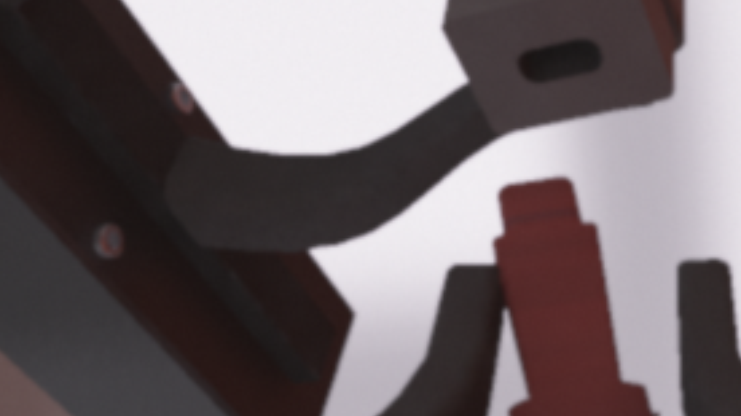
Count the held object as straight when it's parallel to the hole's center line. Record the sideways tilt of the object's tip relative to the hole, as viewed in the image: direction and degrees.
Left, 11°

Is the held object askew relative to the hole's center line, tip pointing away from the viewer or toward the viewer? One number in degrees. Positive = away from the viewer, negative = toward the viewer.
5

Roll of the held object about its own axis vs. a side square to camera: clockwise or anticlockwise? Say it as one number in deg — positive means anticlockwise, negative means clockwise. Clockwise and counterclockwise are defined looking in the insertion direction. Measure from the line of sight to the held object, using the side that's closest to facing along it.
-4

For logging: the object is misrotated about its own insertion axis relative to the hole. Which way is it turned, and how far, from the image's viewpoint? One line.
clockwise 16 degrees

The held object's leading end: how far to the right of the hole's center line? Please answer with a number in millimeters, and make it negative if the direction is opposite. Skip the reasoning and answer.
-1.4

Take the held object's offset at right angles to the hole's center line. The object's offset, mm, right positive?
-1.4 mm

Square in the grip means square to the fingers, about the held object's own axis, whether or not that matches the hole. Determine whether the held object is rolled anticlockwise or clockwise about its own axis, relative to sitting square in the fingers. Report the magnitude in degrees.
0°

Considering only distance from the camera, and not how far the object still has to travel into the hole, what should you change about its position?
Move it closer to the camera

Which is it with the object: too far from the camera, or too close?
Too far from the camera, 7.9 mm.

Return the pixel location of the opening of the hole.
[560, 61]

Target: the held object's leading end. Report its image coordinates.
[535, 191]

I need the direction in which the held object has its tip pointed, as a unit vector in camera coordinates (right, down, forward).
[-0.20, -0.70, 0.68]

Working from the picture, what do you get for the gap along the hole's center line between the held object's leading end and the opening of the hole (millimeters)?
14.8 mm

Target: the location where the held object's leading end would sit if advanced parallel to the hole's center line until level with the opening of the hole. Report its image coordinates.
[544, 108]
